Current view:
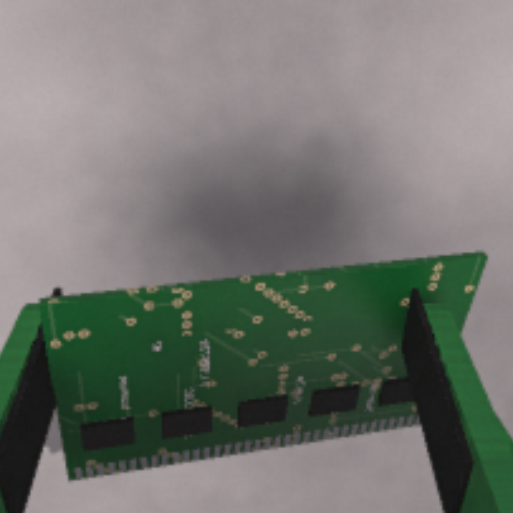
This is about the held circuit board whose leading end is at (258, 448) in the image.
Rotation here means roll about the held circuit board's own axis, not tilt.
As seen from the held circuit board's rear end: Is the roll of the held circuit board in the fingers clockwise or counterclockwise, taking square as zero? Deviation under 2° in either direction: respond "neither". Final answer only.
Counterclockwise

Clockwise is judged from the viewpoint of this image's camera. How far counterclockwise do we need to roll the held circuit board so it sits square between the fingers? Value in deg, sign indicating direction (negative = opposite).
-13

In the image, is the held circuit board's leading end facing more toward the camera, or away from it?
Away

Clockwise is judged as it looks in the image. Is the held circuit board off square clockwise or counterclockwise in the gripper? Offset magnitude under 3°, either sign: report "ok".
Counterclockwise

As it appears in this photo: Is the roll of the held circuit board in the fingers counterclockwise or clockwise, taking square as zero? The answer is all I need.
Counterclockwise
